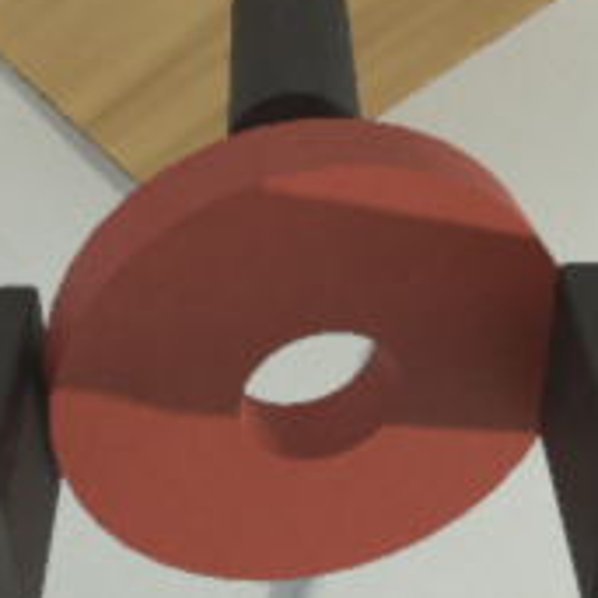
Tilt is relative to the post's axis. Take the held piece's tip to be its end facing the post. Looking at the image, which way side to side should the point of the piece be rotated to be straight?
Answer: Right
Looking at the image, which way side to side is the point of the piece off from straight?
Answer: Left
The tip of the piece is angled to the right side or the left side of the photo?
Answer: It is angled to the left side.
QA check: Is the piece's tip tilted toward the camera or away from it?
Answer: The tip is tilted 2° away from the camera.
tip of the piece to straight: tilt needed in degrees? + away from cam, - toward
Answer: -2°
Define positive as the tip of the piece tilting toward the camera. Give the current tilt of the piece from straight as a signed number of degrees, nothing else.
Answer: -2
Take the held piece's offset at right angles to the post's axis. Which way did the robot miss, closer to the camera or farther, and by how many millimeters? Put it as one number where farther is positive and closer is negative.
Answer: +12.1 mm
